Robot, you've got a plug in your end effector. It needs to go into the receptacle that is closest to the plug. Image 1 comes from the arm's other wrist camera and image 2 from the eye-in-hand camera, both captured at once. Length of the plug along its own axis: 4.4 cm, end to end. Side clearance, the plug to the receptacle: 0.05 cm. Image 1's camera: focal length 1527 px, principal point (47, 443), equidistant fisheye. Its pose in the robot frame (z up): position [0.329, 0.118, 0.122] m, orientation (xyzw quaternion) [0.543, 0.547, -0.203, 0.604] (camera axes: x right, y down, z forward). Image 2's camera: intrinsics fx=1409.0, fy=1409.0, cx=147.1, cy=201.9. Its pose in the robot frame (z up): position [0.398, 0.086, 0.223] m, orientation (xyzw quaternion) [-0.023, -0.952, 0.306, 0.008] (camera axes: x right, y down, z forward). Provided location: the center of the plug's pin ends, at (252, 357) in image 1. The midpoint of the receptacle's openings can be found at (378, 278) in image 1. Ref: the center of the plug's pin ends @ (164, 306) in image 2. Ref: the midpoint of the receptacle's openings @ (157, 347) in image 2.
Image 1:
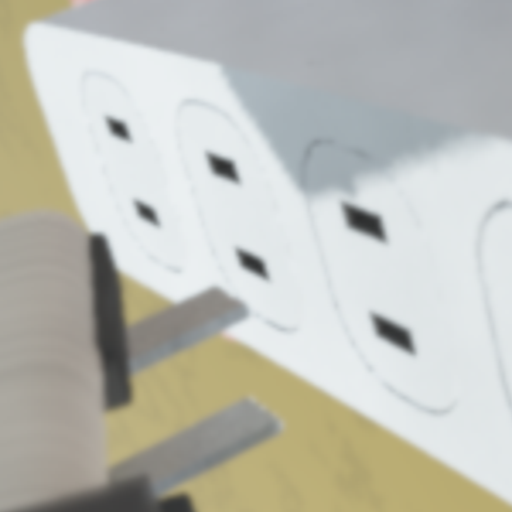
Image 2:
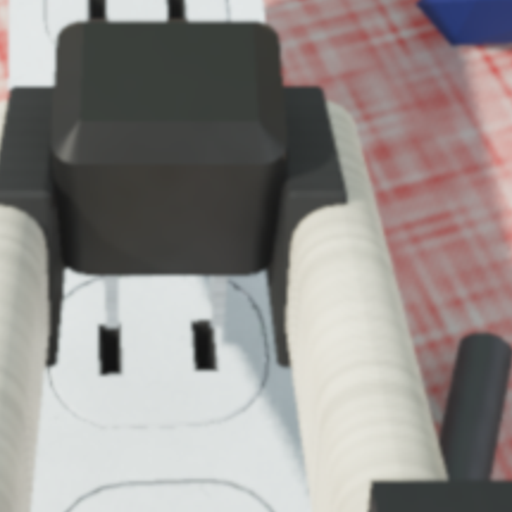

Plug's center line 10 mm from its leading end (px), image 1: (161, 402)
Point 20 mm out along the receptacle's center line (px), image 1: (210, 361)
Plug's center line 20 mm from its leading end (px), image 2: (166, 212)
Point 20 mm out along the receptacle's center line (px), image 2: (158, 265)
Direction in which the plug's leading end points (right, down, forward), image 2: [0.00, 0.58, 0.81]
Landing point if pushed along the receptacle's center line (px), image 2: (162, 374)
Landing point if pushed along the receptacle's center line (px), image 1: (400, 283)

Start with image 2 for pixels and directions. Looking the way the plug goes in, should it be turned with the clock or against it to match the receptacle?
Against it

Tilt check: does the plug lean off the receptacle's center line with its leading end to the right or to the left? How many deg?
0.1° right

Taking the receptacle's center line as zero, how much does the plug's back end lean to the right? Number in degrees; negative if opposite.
-0.1

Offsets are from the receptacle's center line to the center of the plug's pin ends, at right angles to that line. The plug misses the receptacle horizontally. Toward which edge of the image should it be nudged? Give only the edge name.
left

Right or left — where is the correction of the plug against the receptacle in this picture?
Left

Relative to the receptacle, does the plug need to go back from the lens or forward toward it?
Back from the lens, 4 mm.
